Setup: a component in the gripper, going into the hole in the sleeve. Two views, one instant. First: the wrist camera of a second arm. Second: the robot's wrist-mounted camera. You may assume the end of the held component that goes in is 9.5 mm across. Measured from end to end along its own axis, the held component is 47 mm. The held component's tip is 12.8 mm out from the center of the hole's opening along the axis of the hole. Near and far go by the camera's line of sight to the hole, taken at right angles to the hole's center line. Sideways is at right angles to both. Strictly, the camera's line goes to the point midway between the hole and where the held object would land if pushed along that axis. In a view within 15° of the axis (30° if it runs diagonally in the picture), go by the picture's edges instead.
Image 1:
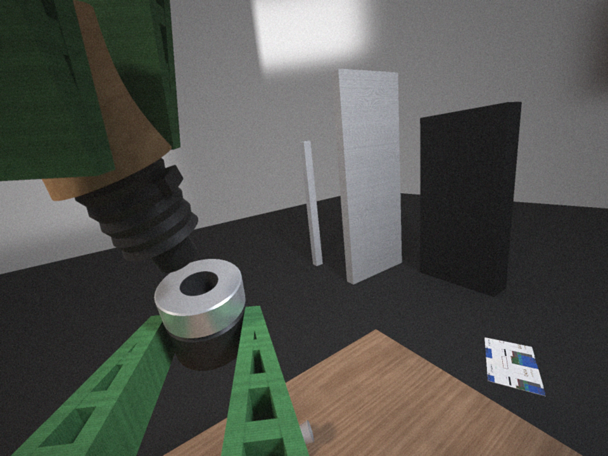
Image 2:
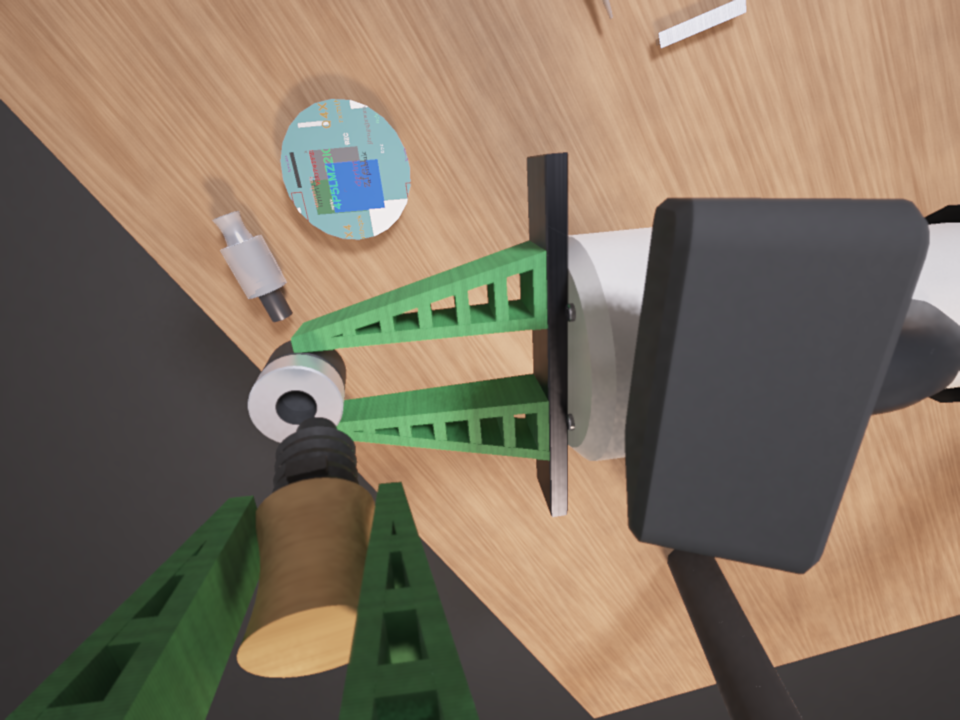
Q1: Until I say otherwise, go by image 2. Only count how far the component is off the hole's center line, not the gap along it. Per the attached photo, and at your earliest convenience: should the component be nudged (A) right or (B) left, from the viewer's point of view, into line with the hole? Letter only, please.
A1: B
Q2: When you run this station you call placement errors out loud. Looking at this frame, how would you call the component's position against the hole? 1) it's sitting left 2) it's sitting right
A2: 2
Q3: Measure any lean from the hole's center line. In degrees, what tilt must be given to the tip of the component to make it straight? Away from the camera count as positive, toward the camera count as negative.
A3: +13°
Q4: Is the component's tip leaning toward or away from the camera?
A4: It's leaning toward the camera.
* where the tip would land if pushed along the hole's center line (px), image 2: (322, 405)
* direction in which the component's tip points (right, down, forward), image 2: [-0.28, -0.59, 0.76]
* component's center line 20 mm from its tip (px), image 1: (127, 186)
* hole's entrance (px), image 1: (199, 282)
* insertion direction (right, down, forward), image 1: [0.04, 0.87, 0.49]
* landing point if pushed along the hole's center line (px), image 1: (191, 299)
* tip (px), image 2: (316, 430)
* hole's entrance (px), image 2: (296, 407)
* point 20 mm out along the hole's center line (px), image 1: (182, 220)
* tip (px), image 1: (179, 259)
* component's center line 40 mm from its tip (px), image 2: (317, 596)
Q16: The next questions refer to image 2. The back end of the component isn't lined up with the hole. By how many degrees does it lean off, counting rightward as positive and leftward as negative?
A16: +9°
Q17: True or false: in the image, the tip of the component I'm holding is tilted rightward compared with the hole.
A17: False
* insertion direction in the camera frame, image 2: [-0.22, -0.37, 0.90]
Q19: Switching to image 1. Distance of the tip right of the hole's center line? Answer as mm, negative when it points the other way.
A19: -3.0
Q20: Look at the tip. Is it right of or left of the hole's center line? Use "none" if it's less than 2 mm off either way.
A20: left
